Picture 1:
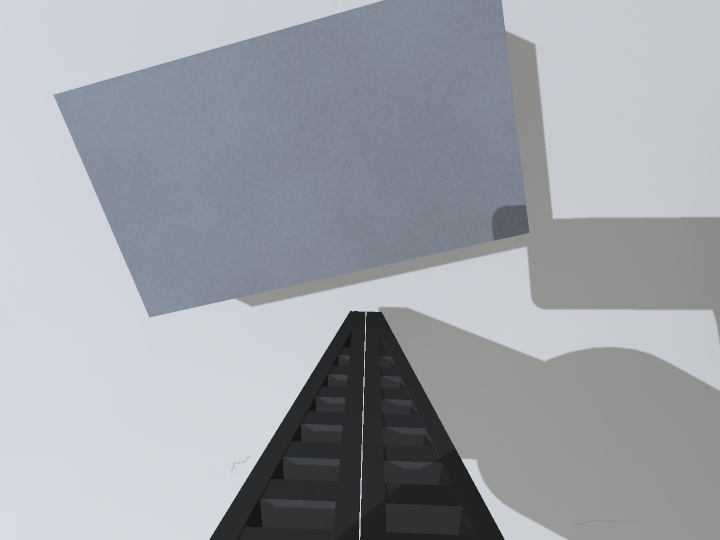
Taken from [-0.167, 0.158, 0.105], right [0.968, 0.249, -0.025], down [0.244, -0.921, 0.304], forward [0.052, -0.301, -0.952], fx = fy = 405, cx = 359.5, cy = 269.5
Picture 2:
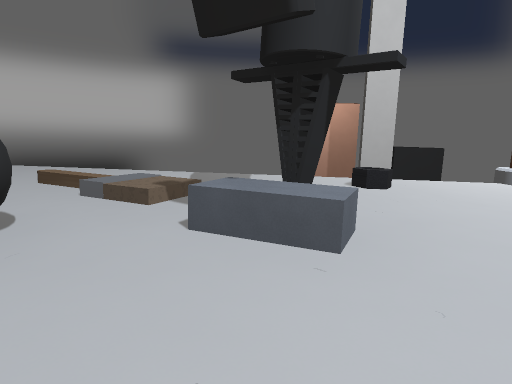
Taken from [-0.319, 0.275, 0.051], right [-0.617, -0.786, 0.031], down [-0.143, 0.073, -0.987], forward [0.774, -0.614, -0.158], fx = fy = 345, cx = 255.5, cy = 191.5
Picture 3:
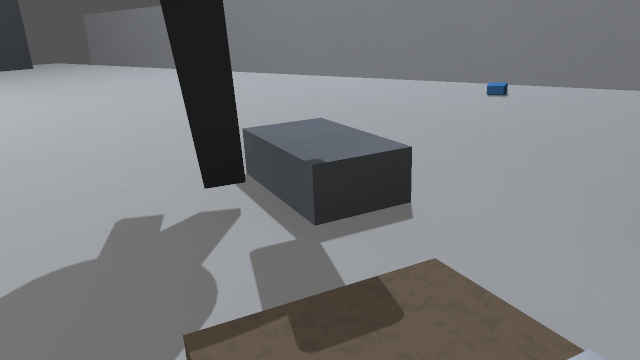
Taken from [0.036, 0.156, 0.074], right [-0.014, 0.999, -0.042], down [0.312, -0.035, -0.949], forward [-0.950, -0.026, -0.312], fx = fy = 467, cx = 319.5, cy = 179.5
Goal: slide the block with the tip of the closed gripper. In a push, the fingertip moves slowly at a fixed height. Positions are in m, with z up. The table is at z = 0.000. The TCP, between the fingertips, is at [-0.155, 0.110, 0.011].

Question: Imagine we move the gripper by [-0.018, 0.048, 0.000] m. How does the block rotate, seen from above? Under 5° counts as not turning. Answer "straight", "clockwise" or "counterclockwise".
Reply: counterclockwise
